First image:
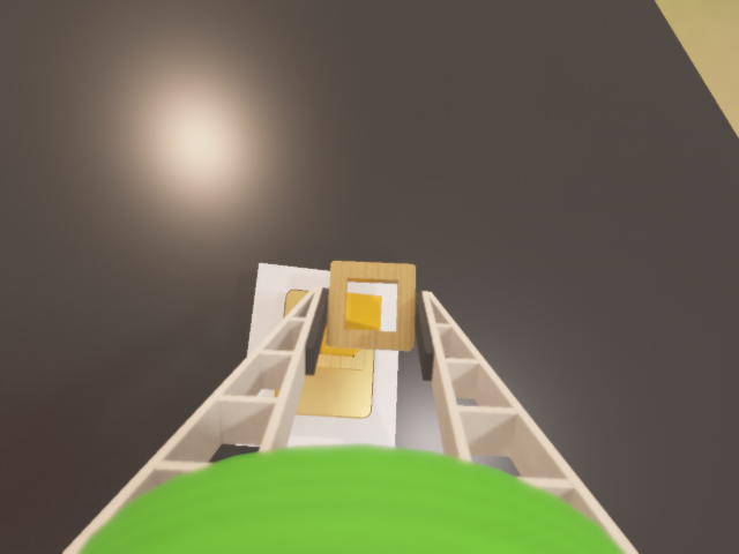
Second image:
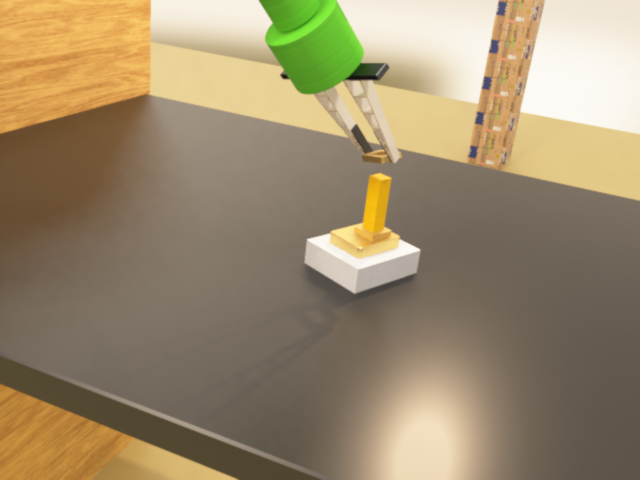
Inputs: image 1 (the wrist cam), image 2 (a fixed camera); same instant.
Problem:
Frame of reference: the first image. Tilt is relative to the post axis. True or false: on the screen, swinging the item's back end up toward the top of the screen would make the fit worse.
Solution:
False
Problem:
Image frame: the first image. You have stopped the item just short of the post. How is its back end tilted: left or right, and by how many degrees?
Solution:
Left, 12°
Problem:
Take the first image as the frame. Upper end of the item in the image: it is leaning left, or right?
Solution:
left
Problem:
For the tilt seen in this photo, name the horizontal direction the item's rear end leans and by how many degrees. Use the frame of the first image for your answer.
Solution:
Left, 12°
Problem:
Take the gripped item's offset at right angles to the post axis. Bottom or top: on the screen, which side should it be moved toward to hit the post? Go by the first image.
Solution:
top
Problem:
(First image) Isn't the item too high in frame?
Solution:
No
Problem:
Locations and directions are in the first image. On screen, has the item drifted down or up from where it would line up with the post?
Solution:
Down
